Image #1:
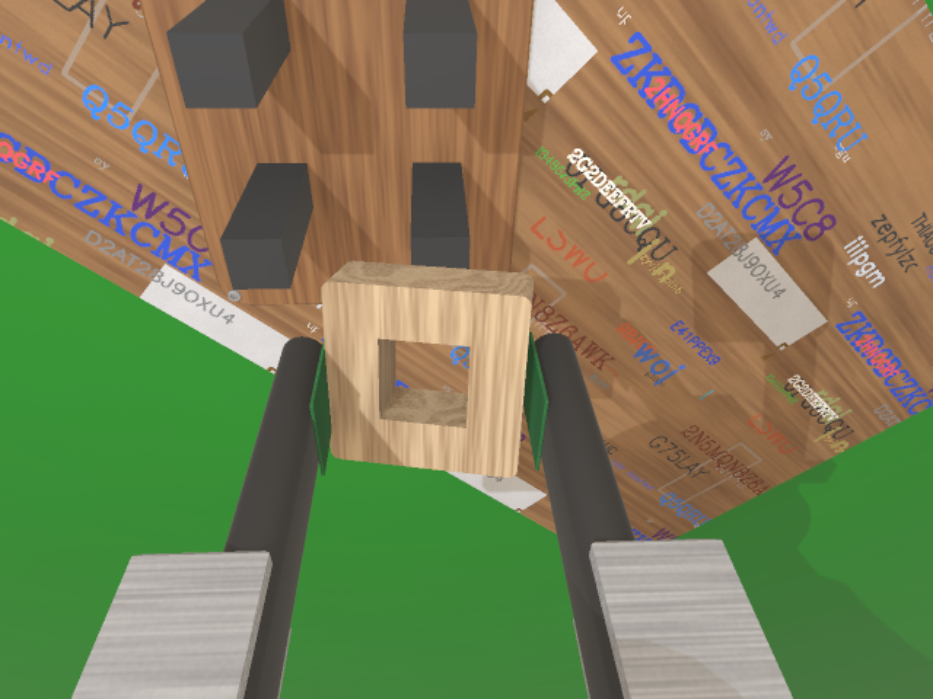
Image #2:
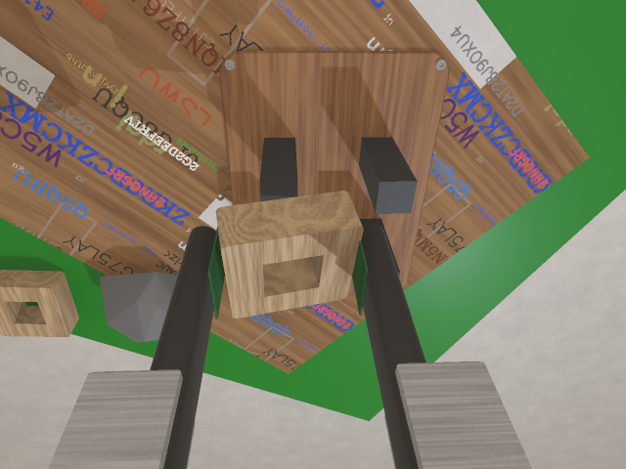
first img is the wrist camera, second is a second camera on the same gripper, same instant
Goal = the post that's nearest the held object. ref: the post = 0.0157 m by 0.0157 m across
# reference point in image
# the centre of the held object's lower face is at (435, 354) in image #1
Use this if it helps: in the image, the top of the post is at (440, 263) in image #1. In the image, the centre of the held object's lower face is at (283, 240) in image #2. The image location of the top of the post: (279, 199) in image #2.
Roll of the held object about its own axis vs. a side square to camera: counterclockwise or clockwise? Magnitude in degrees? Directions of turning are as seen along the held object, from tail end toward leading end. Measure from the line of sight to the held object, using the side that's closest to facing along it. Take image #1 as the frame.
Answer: counterclockwise, 20°
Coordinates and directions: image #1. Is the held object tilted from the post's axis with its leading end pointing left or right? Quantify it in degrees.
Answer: right, 11°
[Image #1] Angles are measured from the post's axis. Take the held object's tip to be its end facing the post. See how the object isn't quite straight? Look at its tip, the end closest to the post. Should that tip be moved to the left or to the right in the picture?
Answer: Left
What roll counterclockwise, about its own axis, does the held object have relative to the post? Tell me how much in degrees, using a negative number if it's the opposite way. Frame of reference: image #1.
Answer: 0
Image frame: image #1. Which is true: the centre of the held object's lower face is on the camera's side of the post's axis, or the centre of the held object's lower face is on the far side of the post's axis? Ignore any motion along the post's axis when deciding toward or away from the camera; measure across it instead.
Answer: far side
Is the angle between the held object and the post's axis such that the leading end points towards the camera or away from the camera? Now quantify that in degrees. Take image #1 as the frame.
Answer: away, 17°
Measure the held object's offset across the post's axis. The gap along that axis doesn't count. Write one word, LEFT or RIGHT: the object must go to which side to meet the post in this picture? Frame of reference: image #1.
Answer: RIGHT
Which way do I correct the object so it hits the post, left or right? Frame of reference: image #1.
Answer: right
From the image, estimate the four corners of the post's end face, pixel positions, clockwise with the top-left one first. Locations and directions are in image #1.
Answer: (410, 237), (470, 237), (468, 286), (412, 287)
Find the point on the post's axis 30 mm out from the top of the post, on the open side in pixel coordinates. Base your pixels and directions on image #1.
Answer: (443, 332)
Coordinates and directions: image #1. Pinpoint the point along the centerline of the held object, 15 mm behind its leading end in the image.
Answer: (423, 383)
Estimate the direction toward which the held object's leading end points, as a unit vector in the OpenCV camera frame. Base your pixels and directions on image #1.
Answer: [0.15, -0.39, 0.91]
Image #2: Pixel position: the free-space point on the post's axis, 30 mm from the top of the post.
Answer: (278, 241)
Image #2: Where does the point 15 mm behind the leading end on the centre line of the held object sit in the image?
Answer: (292, 275)
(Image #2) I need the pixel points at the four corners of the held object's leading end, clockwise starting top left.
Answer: (214, 207), (349, 189), (335, 265), (228, 282)
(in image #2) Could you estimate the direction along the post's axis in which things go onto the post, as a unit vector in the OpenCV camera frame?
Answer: [-0.04, -0.57, 0.82]
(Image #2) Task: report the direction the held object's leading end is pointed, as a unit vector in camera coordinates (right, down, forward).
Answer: [-0.23, -0.76, 0.61]
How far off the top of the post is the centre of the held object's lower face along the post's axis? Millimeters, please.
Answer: 33.9 mm
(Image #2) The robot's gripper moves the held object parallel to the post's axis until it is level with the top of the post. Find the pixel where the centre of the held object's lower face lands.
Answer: (283, 192)
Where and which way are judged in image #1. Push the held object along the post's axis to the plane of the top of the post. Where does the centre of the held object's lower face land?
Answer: (433, 273)
